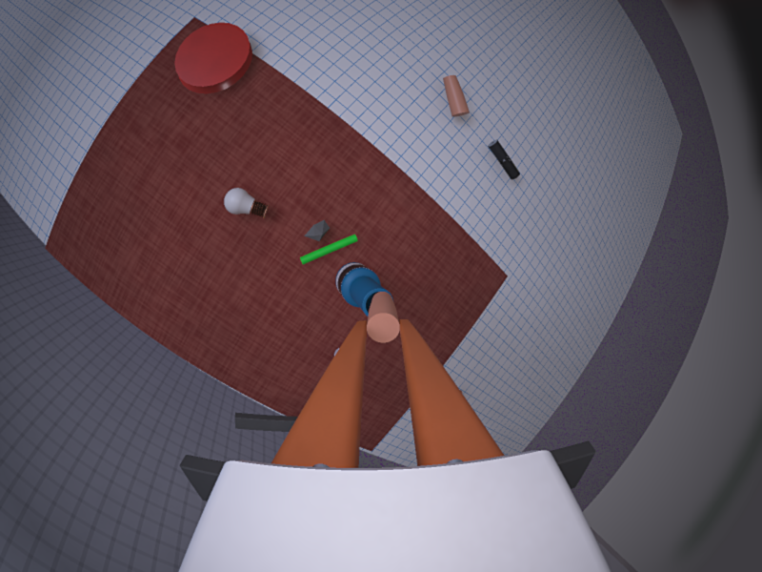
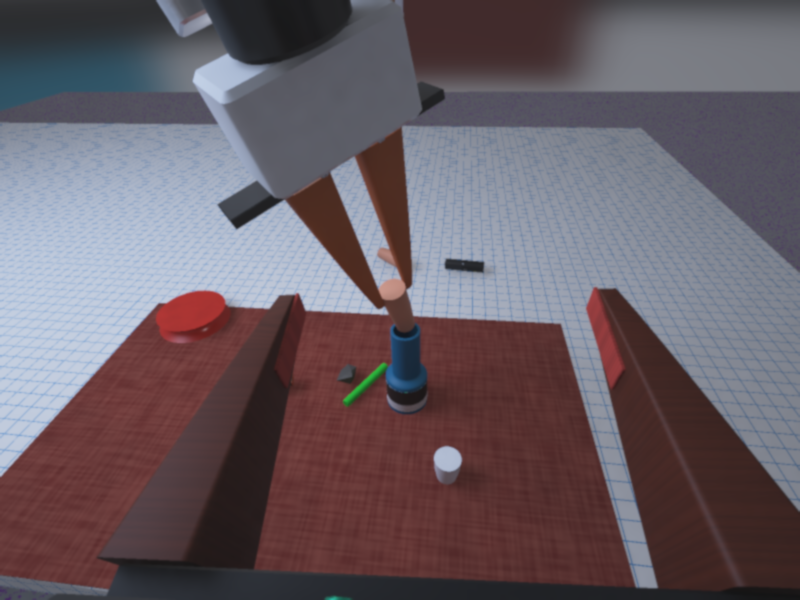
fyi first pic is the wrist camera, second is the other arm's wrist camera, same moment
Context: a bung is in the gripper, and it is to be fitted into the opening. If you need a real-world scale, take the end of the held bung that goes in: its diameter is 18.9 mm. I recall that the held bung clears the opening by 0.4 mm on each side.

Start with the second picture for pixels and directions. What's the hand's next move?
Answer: Swing the bung's back end 12 degrees right and 13 degrees farther from the camera, pivoting on its tip. Move the bung 4 mm closer to the camera. Then push it straight in.
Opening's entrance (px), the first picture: [378, 304]
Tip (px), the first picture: [382, 301]
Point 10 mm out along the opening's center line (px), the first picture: [382, 308]
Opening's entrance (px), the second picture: [405, 329]
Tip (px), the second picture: [405, 324]
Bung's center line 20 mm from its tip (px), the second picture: [399, 309]
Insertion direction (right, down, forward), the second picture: [0.03, 0.79, 0.61]
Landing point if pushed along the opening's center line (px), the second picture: [405, 326]
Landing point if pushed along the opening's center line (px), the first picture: [381, 300]
